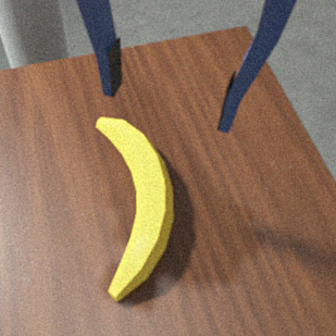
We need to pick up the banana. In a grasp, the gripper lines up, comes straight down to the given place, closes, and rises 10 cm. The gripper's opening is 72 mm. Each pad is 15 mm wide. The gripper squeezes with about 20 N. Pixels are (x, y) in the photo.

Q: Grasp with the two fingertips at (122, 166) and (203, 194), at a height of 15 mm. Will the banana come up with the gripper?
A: No.
